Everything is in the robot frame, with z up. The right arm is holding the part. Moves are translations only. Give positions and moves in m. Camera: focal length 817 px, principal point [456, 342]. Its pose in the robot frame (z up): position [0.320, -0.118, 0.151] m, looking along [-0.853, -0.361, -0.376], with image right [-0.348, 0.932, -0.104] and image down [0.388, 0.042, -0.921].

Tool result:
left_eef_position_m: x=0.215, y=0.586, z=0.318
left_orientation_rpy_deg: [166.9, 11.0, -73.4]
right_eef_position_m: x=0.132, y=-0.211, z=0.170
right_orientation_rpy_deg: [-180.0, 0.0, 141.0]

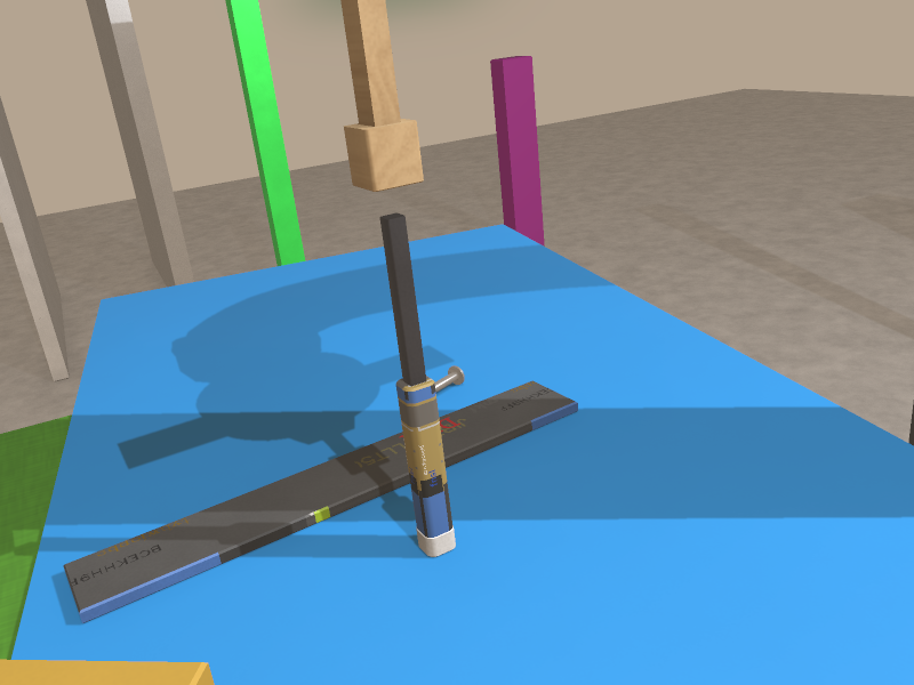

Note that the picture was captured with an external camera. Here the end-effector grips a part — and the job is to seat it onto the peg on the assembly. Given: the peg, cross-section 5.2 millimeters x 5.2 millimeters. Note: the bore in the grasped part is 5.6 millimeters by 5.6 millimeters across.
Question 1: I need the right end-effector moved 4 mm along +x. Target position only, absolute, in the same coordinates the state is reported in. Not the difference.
x=0.136, y=-0.211, z=0.170
